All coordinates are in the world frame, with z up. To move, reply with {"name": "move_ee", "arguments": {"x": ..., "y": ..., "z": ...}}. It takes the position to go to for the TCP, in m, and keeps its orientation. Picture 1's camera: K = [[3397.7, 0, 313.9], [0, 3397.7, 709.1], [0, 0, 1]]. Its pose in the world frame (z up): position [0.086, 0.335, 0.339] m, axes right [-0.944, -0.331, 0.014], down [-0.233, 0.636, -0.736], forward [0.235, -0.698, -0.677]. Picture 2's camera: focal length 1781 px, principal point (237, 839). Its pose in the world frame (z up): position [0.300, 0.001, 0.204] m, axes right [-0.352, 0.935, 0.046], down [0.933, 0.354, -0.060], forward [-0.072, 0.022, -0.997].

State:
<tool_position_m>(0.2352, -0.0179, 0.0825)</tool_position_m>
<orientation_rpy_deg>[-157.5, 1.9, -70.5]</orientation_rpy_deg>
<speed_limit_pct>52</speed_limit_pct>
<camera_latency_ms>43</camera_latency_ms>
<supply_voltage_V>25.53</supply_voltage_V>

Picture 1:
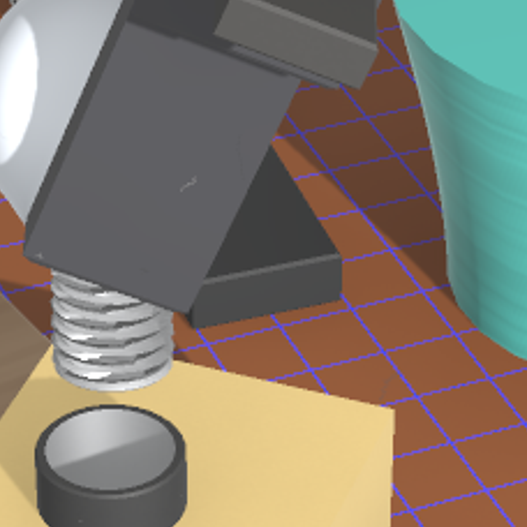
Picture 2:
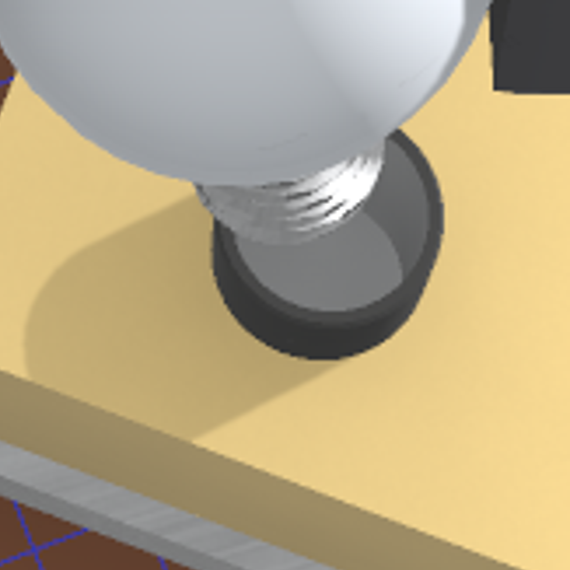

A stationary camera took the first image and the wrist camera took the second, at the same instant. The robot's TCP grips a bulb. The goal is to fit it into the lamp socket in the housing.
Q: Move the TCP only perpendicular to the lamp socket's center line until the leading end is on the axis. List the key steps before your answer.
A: Now at (0.2352, -0.0179, 0.0825)
Move by (-0.0011, 0.0047, 0.0000)
x: 0.2352 - 0.0011 = 0.2341
y: -0.0179 + 0.0047 = -0.0132
z: 0.0825 + 0.0000 = 0.0825
Answer: {"name": "move_ee", "arguments": {"x": 0.2341, "y": -0.0132, "z": 0.0825}}
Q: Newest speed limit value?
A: 52%
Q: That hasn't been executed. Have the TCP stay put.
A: {"name": "move_ee", "arguments": {"x": 0.2352, "y": -0.0179, "z": 0.0825}}
